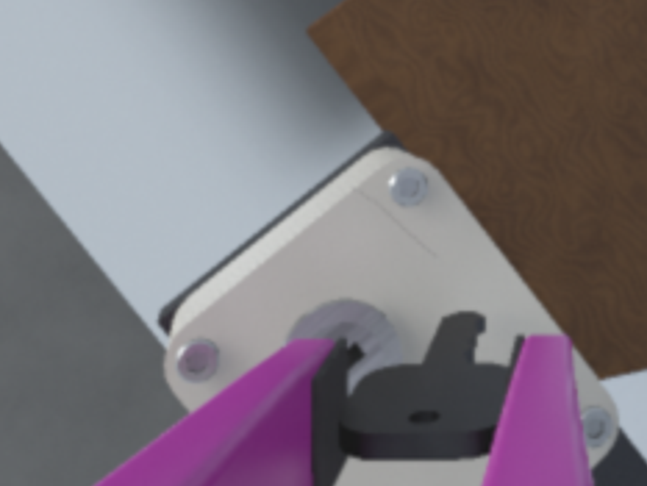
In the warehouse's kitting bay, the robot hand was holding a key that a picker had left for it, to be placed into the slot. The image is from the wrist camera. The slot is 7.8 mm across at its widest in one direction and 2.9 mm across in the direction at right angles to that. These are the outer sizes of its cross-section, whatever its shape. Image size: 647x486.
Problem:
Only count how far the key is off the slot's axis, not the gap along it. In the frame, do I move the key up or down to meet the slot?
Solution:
down

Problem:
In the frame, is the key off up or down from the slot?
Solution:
up

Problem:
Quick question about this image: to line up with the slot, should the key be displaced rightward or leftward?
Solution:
It should be displaced leftward.

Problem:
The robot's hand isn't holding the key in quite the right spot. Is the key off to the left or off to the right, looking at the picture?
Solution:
It's off to the right.

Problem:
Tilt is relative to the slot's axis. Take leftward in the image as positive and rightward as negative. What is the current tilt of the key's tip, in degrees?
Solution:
-18.1°

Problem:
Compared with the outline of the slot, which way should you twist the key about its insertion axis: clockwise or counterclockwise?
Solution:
Twist it counterclockwise.

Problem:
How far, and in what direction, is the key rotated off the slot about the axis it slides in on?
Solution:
36.5 degrees clockwise

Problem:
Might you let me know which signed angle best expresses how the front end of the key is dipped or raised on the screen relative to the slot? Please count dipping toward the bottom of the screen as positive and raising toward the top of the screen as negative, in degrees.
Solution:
-7.6°
